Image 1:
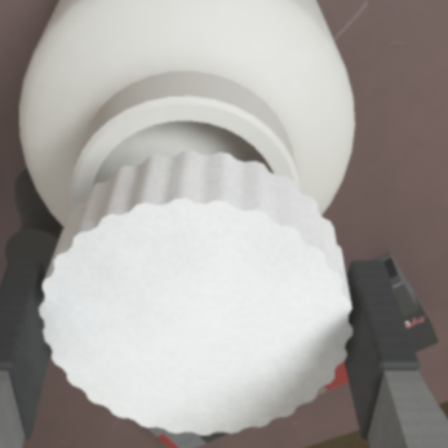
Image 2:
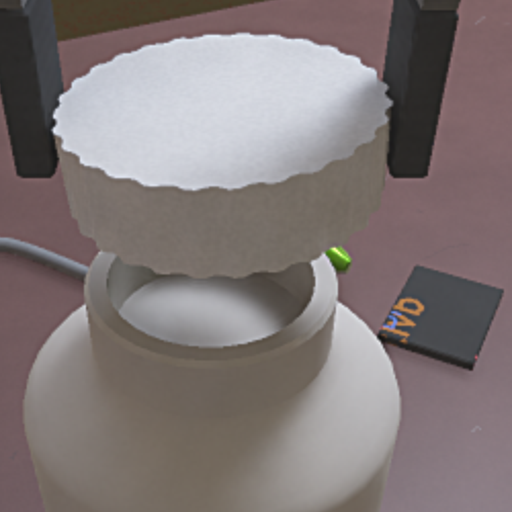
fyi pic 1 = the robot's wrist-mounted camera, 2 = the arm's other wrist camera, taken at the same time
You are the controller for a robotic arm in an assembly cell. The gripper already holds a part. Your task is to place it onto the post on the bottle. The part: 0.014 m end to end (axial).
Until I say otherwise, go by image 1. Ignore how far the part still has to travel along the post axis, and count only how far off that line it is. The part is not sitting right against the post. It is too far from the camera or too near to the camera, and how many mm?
Too far from the camera, by 2 mm.

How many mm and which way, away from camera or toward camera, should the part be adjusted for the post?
2 mm toward the camera.

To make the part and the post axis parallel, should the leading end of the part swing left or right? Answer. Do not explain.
Left
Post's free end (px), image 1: (185, 210)
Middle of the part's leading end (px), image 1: (199, 280)
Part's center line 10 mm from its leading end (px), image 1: (195, 317)
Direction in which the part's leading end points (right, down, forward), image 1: [0.06, -0.65, 0.75]
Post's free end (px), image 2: (211, 276)
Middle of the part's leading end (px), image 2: (225, 182)
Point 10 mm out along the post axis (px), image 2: (210, 230)
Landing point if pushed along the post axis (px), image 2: (225, 282)
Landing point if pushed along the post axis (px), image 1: (198, 218)
